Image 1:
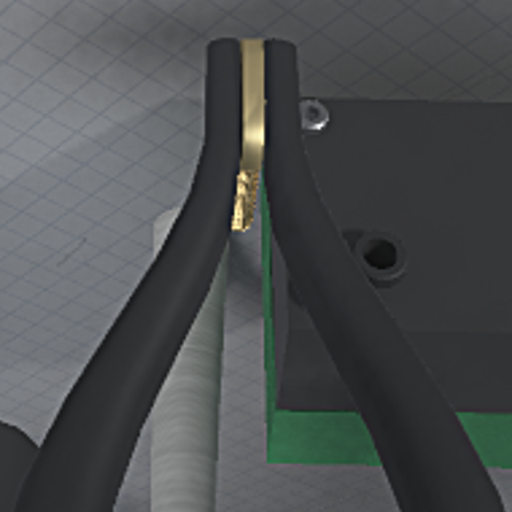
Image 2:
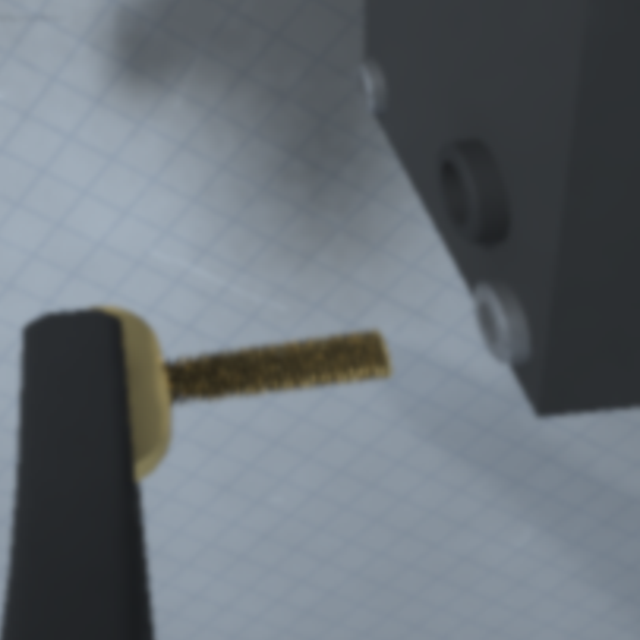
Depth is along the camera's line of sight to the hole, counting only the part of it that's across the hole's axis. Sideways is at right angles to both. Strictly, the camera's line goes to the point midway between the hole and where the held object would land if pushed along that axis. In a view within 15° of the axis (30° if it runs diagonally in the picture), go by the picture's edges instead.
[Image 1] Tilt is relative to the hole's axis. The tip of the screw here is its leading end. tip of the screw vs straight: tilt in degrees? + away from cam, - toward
+3°
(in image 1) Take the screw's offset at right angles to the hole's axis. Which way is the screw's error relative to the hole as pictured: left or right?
Left
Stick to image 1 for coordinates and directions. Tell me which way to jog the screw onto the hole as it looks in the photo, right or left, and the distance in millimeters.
Right, 23.4 millimeters
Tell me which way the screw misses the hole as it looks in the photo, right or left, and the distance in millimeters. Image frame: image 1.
Left, 23.4 millimeters
